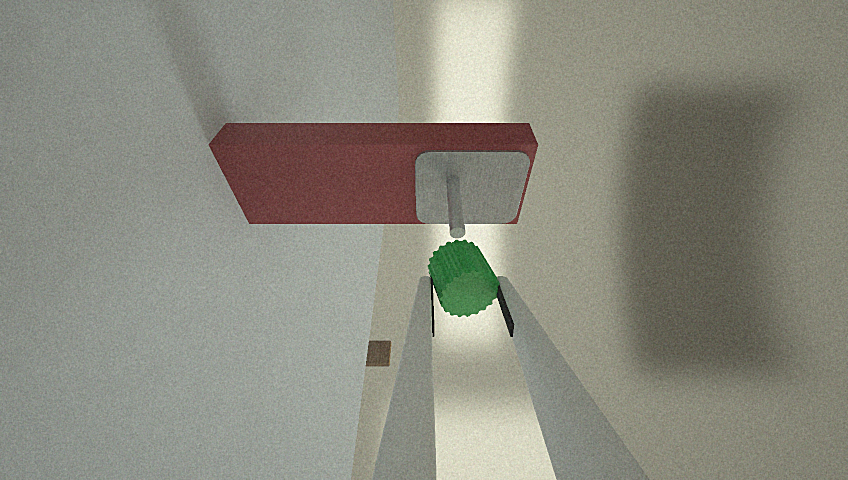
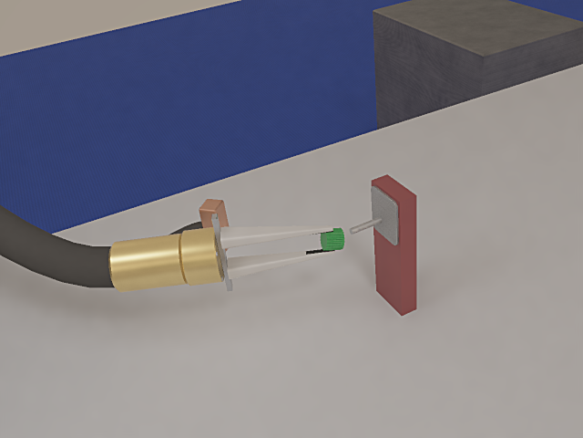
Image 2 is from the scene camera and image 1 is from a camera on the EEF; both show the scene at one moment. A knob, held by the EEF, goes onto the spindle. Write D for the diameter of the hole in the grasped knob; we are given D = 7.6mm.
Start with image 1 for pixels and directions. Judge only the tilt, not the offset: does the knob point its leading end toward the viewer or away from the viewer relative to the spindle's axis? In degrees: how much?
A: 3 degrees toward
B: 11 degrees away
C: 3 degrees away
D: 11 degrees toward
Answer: B

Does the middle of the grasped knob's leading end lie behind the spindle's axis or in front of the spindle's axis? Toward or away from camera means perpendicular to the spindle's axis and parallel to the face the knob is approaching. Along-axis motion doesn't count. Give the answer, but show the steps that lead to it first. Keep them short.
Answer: Image 1: leading end at (454, 262), spindle at (457, 233)
Image 2: leading end at (340, 238), spindle at (350, 231)
Let g be the gap along the axis, d the offset away from image 1's camera, and s the offset to the right in image 1
s ≈ -2.3 mm
In image 1 it looks 12.6 mm out along the axis: 0.72 g + 0.69 d + 0.01 s = 12.6
In image 2 it looks 13.3 mm out along the axis: 0.92 g - 0.33 d - 0.21 s = 13.3
Solving: g = 14.9 mm, d = 2.7 mm
Final answer: Behind

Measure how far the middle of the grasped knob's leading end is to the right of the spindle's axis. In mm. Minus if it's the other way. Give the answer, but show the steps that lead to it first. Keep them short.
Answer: Leading end at (454, 262), spindle at (457, 233)
Gap along the axis ≈ 14.9 mm
Pushed straight on, it lands at (452, 237)
Its miss has a component of 5.0 px to the left
Scale that way ≈ 2.17 px/mm
Offset = 5.0 / 2.17 = 2.3 mm
Final answer: -2.3

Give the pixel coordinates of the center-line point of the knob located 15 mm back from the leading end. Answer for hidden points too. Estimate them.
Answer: (465, 285)

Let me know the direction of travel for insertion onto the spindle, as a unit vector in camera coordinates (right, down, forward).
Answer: [0.00, -0.72, 0.70]

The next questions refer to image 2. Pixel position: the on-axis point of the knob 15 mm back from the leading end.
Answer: (328, 239)

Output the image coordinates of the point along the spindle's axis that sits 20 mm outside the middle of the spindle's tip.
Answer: (335, 237)

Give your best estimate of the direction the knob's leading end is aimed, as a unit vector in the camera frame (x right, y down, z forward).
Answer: [0.96, -0.04, 0.27]

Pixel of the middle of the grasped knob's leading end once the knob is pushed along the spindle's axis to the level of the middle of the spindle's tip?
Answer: (352, 234)
